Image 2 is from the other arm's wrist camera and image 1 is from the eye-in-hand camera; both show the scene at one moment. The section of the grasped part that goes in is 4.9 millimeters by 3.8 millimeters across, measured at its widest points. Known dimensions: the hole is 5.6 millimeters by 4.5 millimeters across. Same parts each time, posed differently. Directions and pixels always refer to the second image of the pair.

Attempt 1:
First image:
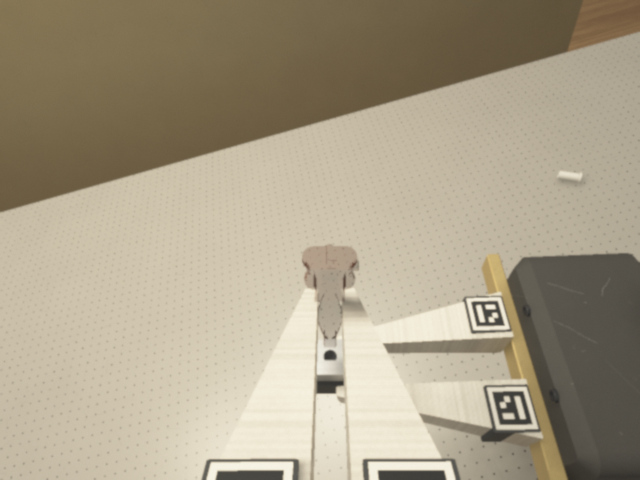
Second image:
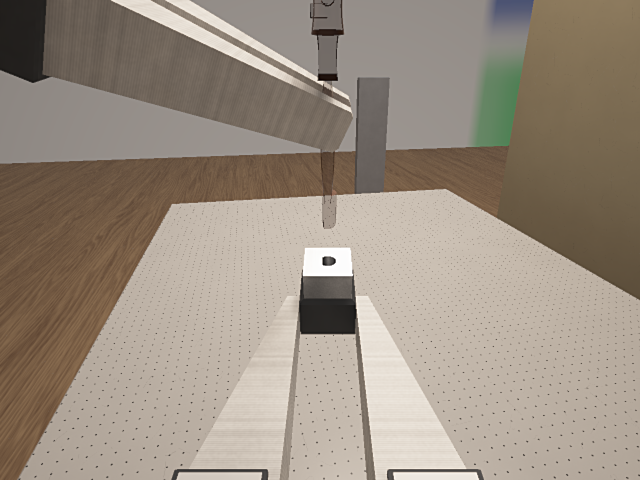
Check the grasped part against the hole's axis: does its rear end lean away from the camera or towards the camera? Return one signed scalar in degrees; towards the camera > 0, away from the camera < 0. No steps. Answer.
0
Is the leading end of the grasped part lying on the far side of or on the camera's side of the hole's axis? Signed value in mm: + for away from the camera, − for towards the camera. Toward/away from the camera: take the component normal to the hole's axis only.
0.0
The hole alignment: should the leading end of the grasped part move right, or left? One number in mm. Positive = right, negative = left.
0.0
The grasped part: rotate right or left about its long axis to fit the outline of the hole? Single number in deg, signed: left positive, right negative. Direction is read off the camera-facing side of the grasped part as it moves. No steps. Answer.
0

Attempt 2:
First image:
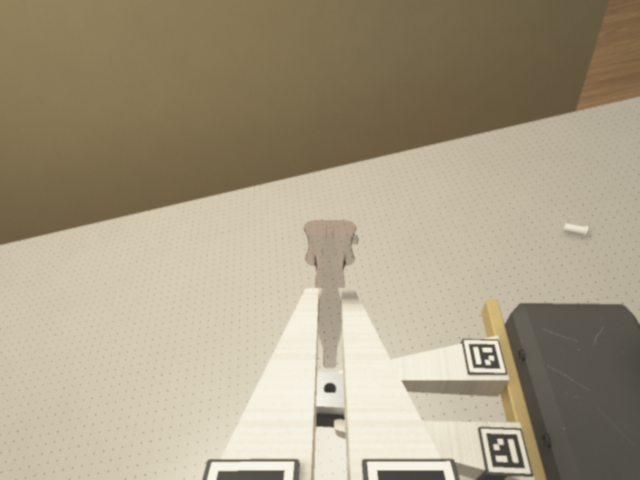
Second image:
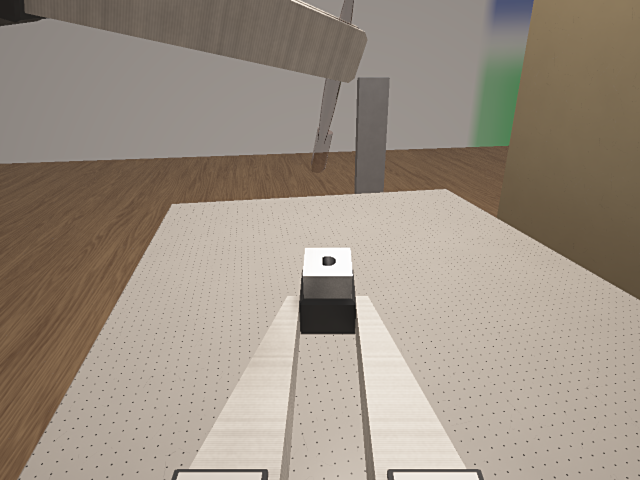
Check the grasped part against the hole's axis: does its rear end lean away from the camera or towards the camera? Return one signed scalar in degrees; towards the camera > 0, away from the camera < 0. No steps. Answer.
-1
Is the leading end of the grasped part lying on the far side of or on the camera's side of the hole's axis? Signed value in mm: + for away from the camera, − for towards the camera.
0.1
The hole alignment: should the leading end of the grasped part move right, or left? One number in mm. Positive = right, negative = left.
3.2
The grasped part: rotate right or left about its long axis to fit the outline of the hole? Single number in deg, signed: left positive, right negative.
3
